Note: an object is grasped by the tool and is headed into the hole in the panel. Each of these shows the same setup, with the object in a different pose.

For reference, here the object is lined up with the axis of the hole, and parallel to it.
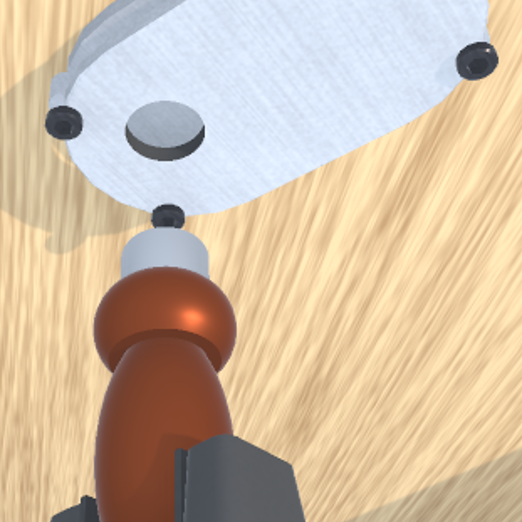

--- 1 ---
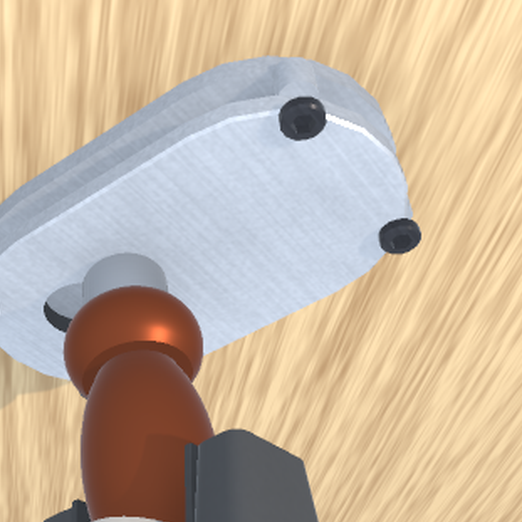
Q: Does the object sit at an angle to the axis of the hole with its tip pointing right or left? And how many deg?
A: 4.5 degrees left
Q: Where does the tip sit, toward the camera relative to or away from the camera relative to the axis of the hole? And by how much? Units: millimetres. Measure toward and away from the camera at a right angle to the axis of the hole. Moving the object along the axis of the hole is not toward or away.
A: 6.6 mm toward
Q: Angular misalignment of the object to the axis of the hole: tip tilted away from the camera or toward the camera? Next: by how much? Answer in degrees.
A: 4.4 degrees away
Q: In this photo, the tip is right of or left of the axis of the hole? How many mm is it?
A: 5.3 mm right
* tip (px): (123, 282)
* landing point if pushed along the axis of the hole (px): (123, 278)
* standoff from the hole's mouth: 0.7 mm

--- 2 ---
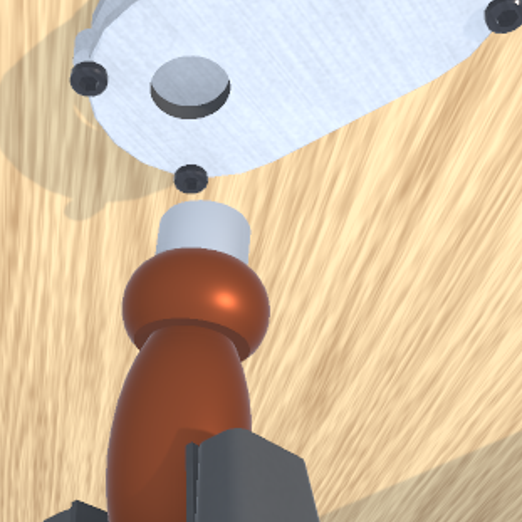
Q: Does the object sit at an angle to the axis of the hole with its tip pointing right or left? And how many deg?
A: 7.0 degrees right
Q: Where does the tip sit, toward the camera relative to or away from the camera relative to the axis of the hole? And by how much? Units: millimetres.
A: 2.1 mm toward
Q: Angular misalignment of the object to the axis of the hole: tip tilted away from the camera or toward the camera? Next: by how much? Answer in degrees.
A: 8.7 degrees toward
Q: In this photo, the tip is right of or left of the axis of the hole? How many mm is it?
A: 1.5 mm right
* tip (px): (205, 225)
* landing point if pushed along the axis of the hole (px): (200, 76)
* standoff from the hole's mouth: 28.7 mm

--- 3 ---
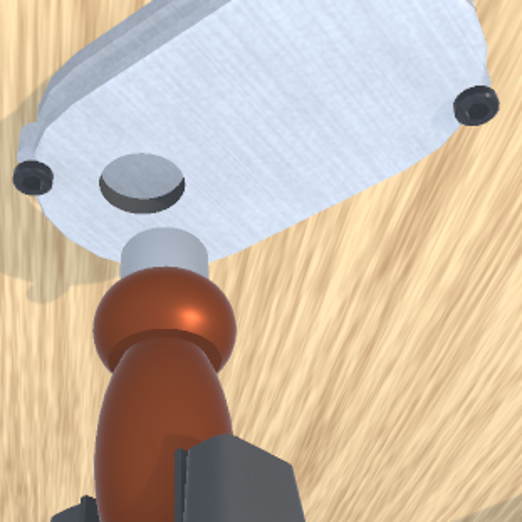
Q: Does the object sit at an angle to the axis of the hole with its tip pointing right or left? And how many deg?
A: 0.1 degrees left
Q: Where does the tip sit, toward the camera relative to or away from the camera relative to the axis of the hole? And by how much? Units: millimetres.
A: 2.2 mm away
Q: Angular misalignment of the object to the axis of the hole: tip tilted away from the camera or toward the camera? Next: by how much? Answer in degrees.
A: 0.0 degrees
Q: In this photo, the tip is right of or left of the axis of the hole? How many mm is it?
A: 3.1 mm right
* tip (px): (164, 255)
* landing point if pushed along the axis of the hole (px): (164, 196)
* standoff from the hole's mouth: 10.6 mm

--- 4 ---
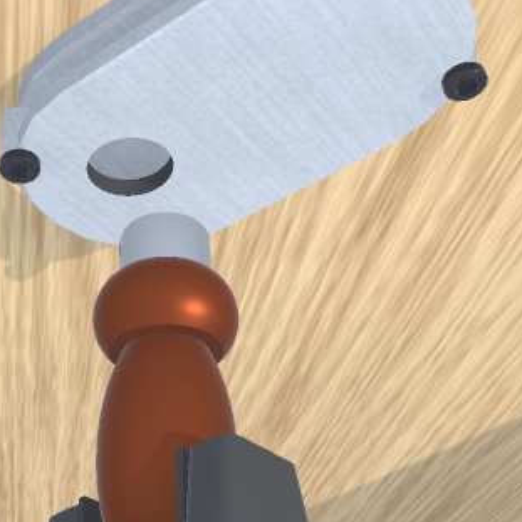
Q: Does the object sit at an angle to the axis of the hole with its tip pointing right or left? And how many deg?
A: 4.1 degrees right
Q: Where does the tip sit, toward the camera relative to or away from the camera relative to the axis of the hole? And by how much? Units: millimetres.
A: 0.5 mm away
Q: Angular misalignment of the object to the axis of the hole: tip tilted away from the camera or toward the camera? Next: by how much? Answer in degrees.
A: 1.2 degrees toward
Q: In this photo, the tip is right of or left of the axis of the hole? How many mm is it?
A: 3.8 mm right
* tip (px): (165, 237)
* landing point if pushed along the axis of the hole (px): (158, 167)
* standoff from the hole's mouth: 11.9 mm

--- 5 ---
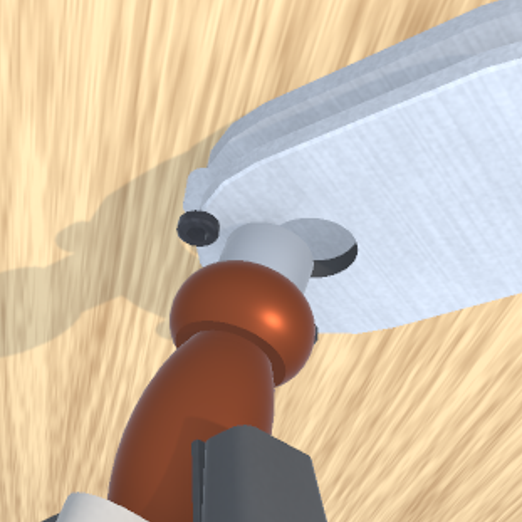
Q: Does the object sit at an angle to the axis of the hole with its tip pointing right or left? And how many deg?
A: 11.9 degrees right
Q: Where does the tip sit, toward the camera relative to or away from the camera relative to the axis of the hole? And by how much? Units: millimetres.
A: 0.3 mm toward
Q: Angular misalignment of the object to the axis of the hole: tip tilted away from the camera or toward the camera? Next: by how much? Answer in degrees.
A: 0.7 degrees toward
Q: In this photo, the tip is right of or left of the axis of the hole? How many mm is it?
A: 5.0 mm left
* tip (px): (271, 251)
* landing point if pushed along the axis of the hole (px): (271, 244)
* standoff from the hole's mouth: 1.3 mm

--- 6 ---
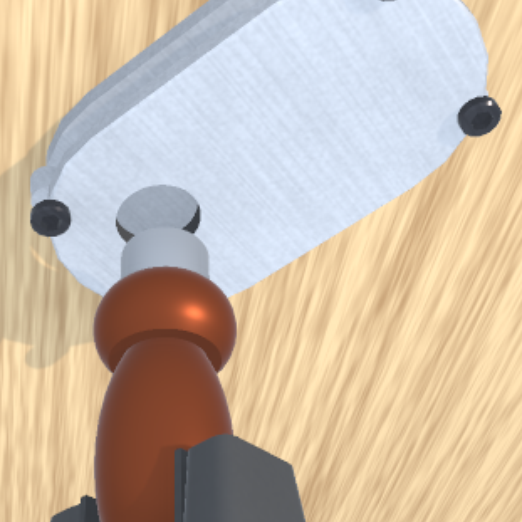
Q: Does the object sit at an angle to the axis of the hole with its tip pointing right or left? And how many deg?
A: 7.8 degrees right
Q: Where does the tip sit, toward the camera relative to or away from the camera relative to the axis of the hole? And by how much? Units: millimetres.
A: 0.1 mm away
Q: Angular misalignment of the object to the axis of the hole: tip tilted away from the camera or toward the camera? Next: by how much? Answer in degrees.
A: 6.8 degrees toward
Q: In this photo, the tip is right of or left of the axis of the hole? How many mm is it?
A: 0.0 mm
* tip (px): (165, 255)
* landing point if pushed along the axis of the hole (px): (158, 219)
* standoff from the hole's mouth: 7.3 mm
